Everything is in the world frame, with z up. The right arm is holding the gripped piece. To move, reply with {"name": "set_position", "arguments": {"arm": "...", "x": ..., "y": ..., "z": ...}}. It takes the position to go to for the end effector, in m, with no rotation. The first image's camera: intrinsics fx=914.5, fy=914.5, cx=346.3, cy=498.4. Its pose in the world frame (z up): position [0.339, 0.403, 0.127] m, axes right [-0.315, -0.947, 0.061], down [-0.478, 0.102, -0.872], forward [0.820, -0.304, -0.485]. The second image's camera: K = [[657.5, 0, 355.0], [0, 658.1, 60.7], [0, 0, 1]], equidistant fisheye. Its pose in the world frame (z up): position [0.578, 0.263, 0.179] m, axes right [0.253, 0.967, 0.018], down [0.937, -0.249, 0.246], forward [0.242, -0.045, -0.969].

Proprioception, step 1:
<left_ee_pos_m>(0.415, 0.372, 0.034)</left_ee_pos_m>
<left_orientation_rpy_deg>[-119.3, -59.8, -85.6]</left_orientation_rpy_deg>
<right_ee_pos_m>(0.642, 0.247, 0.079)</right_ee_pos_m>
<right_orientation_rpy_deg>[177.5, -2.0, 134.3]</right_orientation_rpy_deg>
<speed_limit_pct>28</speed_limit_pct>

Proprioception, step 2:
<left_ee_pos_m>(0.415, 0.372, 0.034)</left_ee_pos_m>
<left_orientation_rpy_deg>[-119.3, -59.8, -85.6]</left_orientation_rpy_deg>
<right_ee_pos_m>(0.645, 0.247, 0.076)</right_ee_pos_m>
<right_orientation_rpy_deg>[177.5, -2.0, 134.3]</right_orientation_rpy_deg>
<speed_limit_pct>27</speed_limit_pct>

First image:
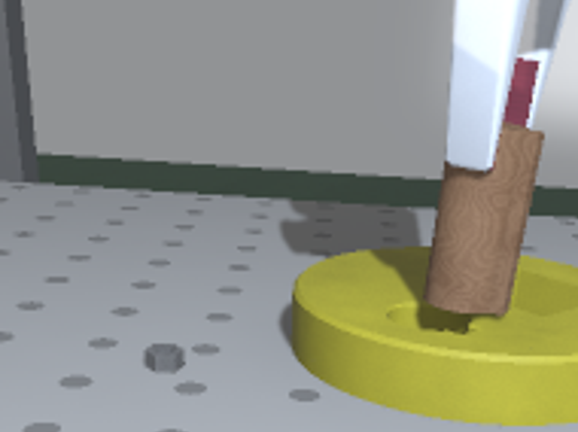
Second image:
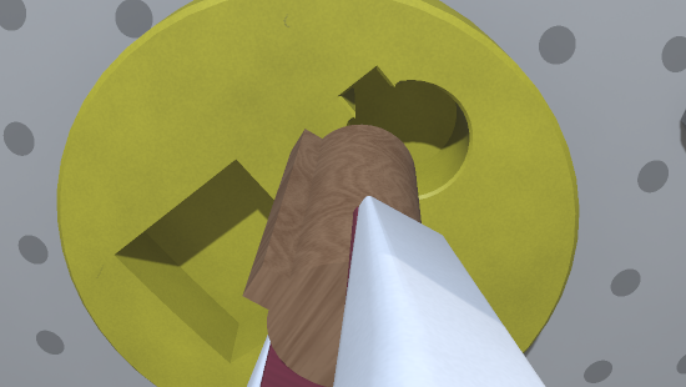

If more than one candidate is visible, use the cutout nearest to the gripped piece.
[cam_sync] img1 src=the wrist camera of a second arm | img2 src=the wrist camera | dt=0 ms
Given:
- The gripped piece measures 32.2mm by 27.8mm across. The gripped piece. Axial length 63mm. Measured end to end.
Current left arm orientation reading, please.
[-119.3, -59.8, -85.6]
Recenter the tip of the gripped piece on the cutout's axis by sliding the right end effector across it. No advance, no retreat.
{"name": "set_position", "arguments": {"arm": "right", "x": 0.641, "y": 0.261, "z": 0.076}}
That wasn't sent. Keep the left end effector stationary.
{"name": "set_position", "arguments": {"arm": "left", "x": 0.415, "y": 0.372, "z": 0.034}}
